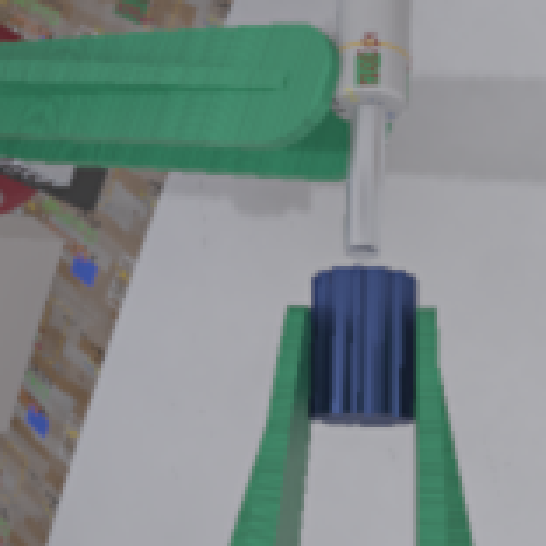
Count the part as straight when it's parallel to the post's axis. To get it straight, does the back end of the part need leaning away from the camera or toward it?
Toward the camera
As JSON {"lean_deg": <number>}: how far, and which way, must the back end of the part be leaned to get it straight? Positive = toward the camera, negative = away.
{"lean_deg": 4}
